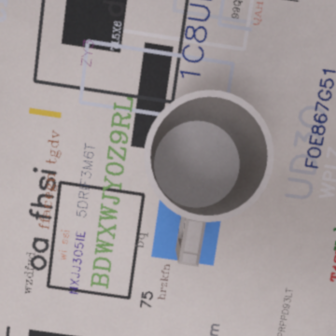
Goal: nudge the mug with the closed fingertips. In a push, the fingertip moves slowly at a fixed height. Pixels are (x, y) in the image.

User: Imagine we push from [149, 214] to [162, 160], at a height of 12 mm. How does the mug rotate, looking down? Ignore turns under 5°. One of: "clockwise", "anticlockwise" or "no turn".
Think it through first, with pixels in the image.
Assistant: In the image, it goes mostly up.
The center of mass is at [199, 171].
The push's line passes left of the center of mass.
Pushing up, left of the center of mass, turns it clockwise.
Answer: clockwise
